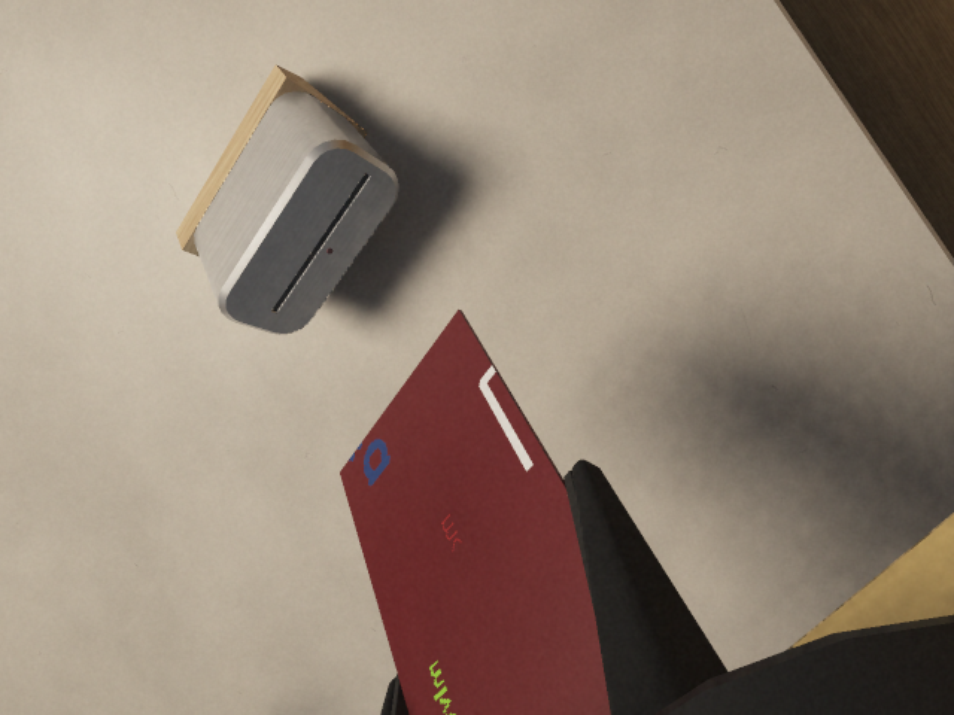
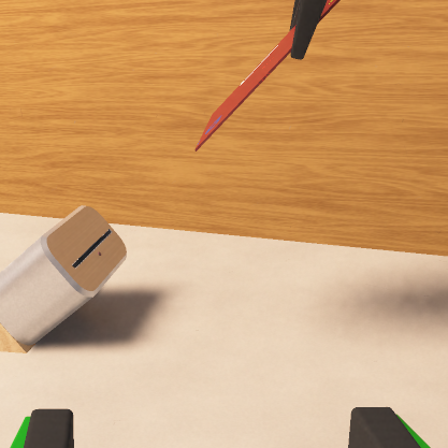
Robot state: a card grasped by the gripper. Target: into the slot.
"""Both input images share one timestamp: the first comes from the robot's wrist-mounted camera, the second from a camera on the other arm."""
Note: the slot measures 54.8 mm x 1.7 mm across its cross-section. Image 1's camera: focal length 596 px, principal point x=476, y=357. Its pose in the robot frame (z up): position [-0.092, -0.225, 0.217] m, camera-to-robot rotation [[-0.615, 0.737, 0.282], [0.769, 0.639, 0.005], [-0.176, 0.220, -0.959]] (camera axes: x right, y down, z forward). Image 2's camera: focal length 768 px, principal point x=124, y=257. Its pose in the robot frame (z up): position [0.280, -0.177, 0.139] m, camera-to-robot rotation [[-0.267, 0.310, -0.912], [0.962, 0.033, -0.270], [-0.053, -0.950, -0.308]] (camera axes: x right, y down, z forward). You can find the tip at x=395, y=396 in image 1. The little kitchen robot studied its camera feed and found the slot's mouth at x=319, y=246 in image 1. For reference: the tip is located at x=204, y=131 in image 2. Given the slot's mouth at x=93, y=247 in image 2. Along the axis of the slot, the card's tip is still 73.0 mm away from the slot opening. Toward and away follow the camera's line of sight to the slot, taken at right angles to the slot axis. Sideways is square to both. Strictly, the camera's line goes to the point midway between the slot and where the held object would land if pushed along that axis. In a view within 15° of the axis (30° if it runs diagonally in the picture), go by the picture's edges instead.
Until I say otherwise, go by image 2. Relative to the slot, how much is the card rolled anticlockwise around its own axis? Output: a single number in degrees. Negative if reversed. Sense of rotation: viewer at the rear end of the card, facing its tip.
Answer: 6
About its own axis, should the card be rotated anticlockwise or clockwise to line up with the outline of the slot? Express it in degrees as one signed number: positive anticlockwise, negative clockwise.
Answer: -6
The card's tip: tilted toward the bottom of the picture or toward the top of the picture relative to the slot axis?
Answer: Down
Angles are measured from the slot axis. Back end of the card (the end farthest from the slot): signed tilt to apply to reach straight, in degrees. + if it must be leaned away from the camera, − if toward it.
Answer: 4°
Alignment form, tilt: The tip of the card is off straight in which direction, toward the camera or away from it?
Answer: The tip is off straight by 4° away from the camera.
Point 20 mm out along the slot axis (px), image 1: x=341, y=281
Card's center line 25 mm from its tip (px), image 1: x=430, y=480
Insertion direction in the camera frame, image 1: [-0.48, -0.63, 0.60]
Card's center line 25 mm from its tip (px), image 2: x=246, y=87
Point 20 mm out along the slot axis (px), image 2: x=124, y=221
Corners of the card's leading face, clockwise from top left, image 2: x=211, y=114, x=213, y=116, x=196, y=150, x=194, y=149
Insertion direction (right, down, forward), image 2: [-0.71, 0.58, 0.40]
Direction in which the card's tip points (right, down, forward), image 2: [-0.62, 0.63, 0.46]
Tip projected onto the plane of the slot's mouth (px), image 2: x=83, y=235
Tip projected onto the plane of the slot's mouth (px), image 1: x=300, y=236
